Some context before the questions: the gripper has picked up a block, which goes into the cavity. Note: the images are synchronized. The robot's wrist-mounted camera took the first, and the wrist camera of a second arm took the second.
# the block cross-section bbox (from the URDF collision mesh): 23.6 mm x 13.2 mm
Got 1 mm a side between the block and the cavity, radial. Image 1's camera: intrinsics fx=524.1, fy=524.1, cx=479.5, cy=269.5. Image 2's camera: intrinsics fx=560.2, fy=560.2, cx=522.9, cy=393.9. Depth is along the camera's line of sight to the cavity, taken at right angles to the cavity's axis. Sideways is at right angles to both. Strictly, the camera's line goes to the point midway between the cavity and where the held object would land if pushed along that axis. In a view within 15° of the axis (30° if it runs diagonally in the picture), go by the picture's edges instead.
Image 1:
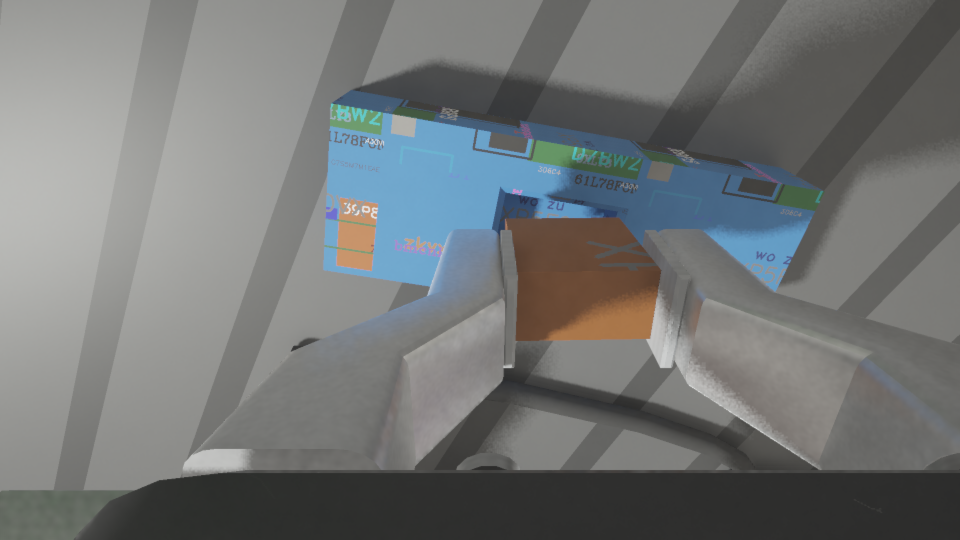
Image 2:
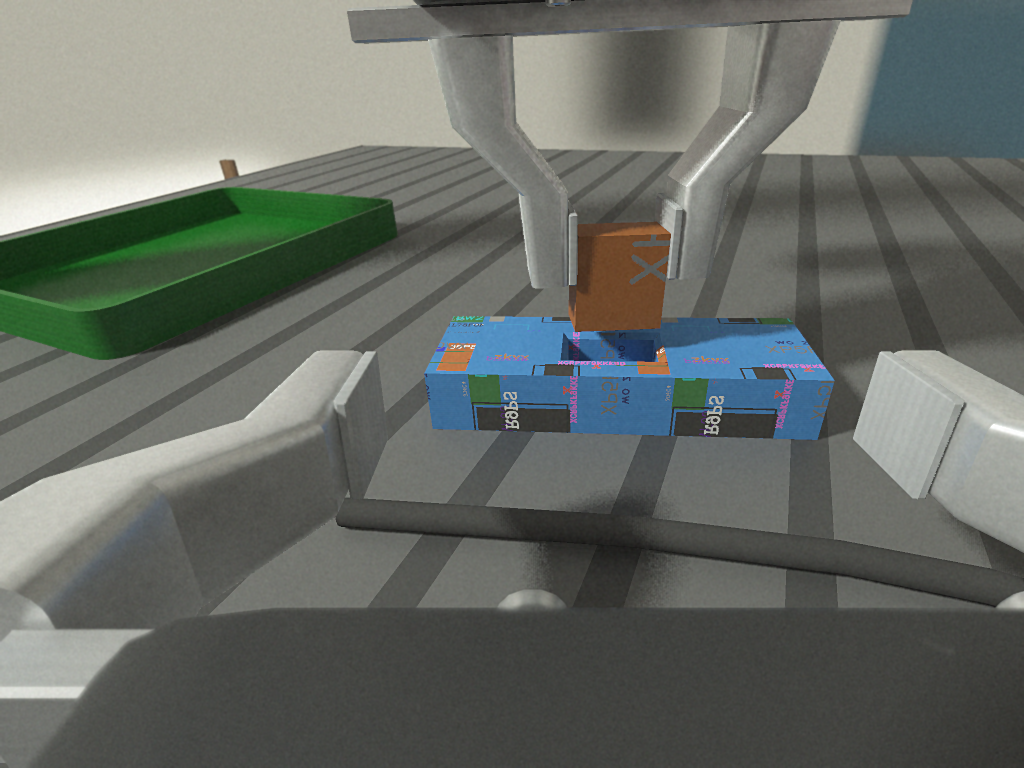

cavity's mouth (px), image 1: [555, 236]
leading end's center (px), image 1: [560, 247]
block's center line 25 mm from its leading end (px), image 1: [585, 304]
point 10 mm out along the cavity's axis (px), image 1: [561, 255]
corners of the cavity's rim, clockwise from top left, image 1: [506, 194], [619, 214], [600, 274], [493, 257]
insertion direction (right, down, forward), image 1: [0.00, -0.45, 0.89]
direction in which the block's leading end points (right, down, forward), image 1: [-0.03, -0.43, 0.90]
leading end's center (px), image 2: [612, 321]
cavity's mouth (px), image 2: [611, 346]
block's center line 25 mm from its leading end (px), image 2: [619, 231]
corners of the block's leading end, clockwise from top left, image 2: [568, 314], [647, 310], [660, 328], [575, 332]
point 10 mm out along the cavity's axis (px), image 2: [613, 314]
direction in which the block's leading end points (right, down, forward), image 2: [0.01, 0.87, 0.50]
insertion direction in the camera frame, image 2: [0.04, 0.85, 0.53]
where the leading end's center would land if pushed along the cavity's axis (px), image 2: [611, 345]
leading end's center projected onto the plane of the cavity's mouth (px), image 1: [555, 233]
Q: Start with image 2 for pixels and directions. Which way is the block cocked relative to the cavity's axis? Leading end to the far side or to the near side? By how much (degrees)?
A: near side, 2.0 degrees
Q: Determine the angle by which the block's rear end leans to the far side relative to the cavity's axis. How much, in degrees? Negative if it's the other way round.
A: 2.0
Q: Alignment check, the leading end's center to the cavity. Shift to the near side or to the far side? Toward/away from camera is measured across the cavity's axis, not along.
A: near side
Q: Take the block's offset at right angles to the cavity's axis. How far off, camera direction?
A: 0.7 mm too far from the camera.
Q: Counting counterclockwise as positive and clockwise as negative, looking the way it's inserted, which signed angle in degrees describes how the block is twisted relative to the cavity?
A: 10.0°
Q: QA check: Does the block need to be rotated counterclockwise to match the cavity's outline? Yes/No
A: No
